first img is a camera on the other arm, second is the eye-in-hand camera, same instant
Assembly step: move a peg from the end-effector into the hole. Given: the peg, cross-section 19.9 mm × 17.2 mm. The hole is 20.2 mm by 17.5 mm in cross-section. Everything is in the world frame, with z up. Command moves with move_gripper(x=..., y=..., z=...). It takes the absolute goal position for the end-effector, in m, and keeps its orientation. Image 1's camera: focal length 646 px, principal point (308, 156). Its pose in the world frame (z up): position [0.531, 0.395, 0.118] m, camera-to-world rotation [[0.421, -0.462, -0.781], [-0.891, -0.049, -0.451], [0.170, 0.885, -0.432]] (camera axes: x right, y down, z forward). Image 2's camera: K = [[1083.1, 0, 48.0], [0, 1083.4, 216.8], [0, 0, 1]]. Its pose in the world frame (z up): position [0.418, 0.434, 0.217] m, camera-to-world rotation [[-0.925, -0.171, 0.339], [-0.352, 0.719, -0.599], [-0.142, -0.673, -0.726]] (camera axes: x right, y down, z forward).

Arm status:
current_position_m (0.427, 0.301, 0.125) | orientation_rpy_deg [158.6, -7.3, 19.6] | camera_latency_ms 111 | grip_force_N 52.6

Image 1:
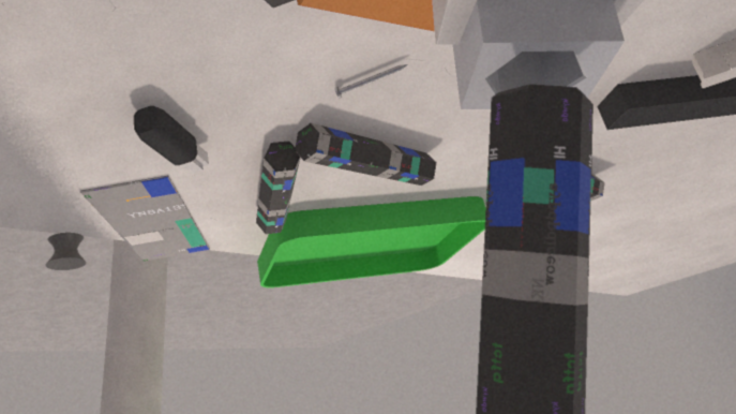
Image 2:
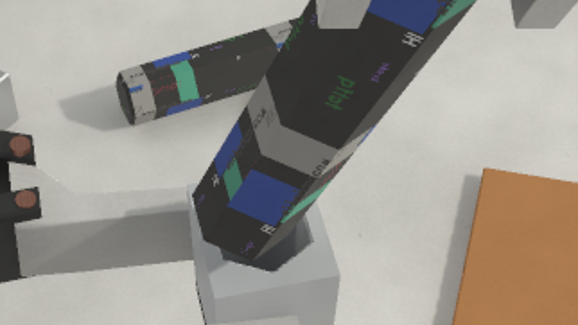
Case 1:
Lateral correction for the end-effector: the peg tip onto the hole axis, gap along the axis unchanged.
move_gripper(x=0.423, y=0.298, z=0.125)
